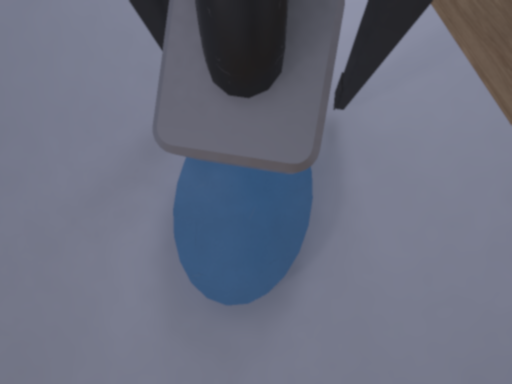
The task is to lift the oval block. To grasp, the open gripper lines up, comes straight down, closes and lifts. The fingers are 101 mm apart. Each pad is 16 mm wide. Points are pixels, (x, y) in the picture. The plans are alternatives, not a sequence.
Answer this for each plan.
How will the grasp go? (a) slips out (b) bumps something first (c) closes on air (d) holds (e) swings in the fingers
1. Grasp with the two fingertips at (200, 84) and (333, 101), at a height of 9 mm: c
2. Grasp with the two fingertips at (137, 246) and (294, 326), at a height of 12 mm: a
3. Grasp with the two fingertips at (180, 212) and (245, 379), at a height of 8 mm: b
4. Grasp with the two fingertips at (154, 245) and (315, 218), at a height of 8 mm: d
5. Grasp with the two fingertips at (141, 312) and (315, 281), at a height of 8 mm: a
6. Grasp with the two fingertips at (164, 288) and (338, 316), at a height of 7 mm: a
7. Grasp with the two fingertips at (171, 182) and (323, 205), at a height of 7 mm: d
